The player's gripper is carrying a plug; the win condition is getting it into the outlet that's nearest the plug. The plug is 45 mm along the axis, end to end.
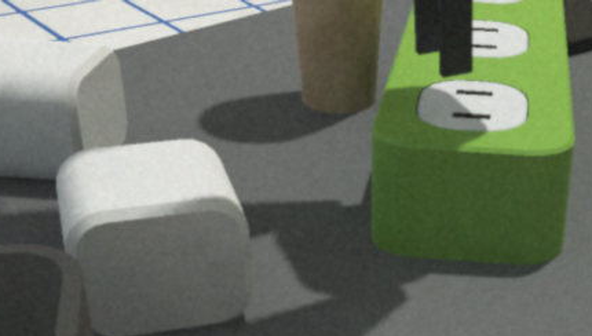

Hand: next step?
Tilt the plug's back end 3° to the right and 3° away from the viewer, pivoting on its tip. Twist it 26° clockwise, as seen from its back end. Shift the plug 6.1 mm to the right. Then push it straight in.
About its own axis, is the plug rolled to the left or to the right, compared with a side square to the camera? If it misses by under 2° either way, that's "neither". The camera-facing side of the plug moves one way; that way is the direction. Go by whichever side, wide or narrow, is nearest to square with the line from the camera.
Right
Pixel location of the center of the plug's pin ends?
(443, 63)
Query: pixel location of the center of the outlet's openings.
(472, 104)
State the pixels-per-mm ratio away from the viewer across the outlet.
1.8
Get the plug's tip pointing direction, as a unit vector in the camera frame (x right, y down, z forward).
[0.01, 0.81, 0.59]
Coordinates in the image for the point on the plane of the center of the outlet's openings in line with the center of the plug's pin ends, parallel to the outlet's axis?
(442, 102)
